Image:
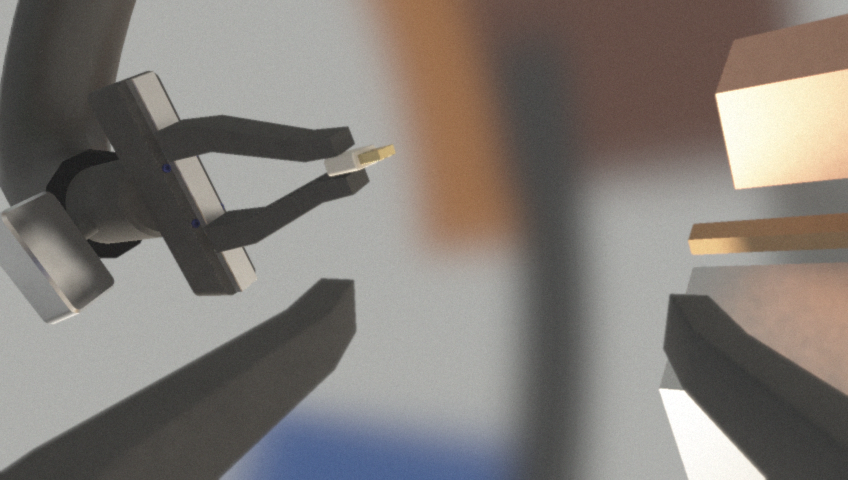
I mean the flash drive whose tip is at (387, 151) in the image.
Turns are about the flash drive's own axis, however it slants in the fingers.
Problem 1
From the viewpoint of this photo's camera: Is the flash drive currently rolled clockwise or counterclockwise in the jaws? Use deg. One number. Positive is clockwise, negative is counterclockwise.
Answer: 9
